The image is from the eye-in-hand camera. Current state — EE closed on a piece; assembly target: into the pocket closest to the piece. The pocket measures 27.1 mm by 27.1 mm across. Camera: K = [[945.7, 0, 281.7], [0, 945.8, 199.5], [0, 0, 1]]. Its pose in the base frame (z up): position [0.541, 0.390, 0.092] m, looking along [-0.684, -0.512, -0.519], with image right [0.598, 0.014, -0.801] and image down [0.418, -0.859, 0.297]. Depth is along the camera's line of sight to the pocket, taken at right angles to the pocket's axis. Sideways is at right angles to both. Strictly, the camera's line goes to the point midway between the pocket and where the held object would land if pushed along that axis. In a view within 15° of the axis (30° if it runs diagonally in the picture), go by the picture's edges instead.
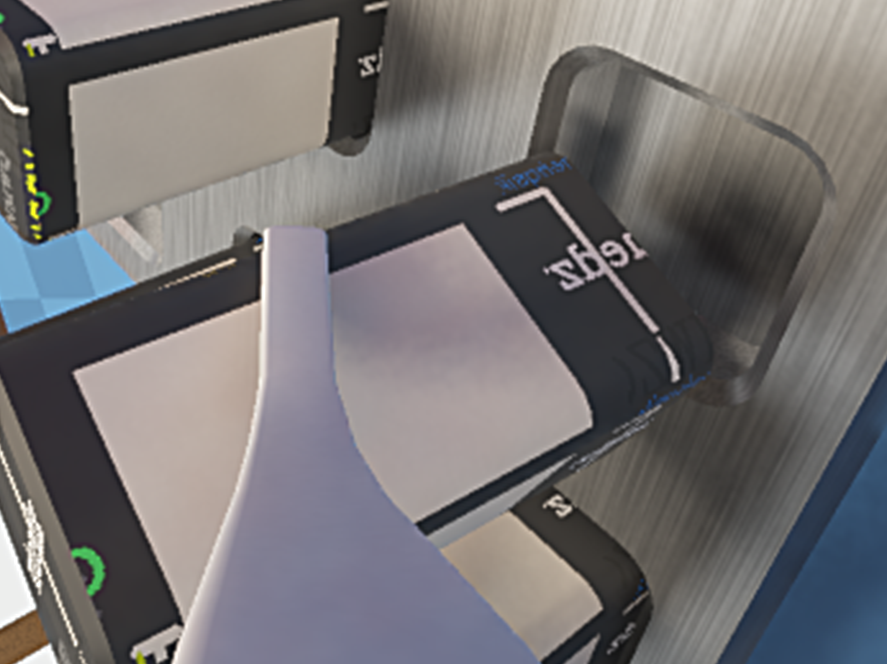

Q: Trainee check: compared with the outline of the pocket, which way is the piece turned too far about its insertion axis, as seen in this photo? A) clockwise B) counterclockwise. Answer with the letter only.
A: A
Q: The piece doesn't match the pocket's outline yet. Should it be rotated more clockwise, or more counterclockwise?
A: It should be rotated more counterclockwise.
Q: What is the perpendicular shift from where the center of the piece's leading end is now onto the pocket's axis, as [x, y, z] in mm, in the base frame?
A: [1.7, 8.1, 0.0]
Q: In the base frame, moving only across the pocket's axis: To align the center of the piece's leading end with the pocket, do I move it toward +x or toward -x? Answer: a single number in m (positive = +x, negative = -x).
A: +0.0017
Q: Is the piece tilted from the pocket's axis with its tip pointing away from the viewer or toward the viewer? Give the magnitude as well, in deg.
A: toward, 5°
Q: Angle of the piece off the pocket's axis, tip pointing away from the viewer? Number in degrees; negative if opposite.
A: -5
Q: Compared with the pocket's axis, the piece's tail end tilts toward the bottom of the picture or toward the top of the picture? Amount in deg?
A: up, 3°
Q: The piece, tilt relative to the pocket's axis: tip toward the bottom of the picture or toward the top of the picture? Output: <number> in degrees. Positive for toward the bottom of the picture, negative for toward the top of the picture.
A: +3
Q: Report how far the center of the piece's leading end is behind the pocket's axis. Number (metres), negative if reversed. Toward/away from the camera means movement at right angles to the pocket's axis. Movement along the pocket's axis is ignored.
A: +0.0074
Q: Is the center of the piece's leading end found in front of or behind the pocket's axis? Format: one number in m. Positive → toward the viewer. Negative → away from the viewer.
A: -0.0074
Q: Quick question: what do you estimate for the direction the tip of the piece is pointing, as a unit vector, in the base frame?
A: [0.09, 0.03, -1.00]
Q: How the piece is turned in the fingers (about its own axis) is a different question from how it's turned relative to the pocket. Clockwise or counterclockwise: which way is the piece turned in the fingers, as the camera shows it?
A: clockwise
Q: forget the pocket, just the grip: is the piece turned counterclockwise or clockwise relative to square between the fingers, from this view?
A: clockwise
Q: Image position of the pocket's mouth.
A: (646, 226)
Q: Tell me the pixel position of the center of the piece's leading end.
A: (576, 306)
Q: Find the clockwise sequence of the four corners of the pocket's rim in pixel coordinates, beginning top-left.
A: (568, 50), (830, 173), (725, 407), (516, 263)
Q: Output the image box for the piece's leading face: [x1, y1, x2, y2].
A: [467, 145, 725, 453]
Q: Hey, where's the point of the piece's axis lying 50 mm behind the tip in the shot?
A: (117, 518)
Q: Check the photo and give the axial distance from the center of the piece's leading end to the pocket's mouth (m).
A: 0.0064 m
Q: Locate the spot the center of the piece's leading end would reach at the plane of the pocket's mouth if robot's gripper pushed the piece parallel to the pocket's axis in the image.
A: (615, 284)
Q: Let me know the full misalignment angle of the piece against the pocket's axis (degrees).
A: 6°
